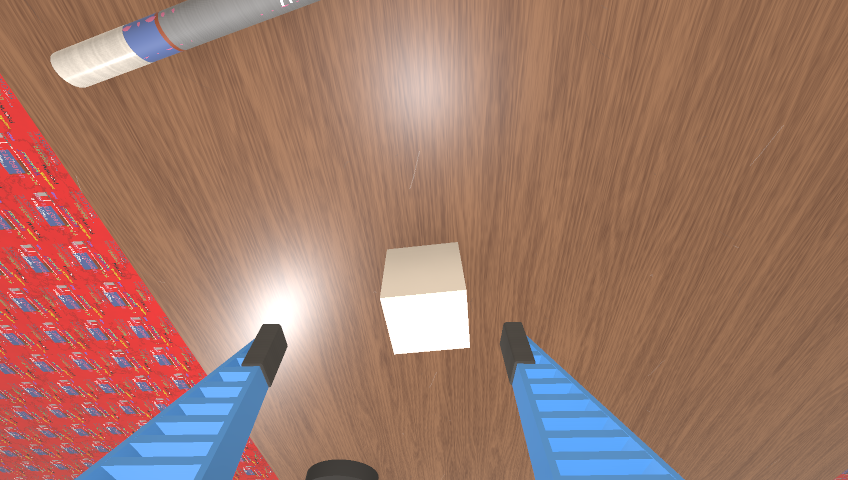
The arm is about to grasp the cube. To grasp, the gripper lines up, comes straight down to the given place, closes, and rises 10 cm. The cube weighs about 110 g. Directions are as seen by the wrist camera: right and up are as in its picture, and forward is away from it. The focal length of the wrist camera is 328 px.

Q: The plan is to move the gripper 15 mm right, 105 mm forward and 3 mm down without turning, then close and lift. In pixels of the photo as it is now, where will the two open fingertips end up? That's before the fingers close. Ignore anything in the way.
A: (372, 295) and (487, 294)

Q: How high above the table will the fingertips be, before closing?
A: 21 mm

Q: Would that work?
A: Yes.
